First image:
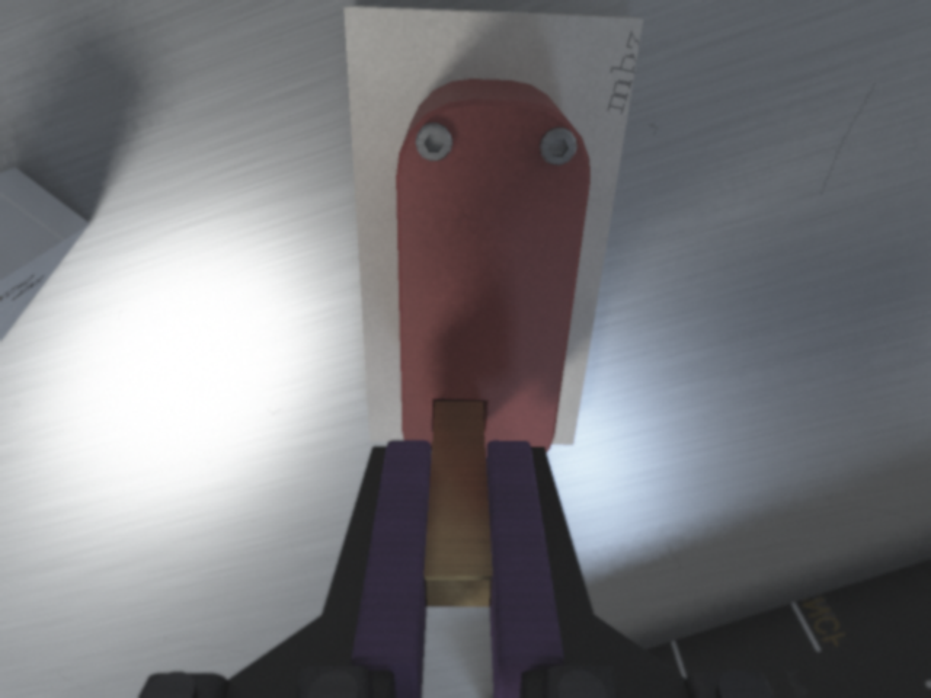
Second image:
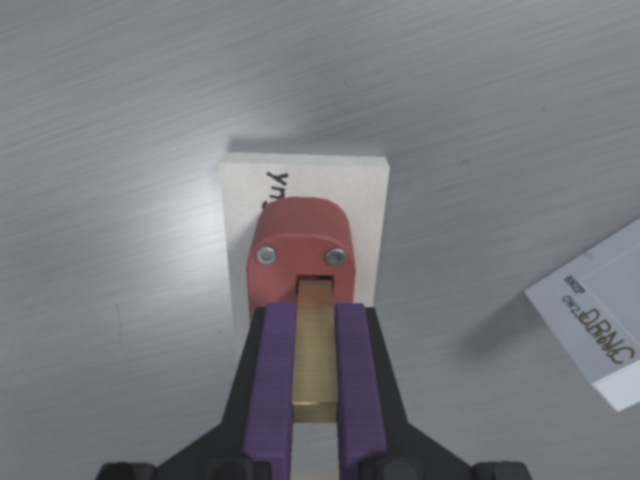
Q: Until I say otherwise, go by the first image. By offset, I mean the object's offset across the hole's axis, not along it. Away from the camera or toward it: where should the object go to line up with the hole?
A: Away from it
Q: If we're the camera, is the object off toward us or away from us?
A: toward us
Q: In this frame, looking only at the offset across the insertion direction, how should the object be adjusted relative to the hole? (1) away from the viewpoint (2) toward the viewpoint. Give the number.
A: 1
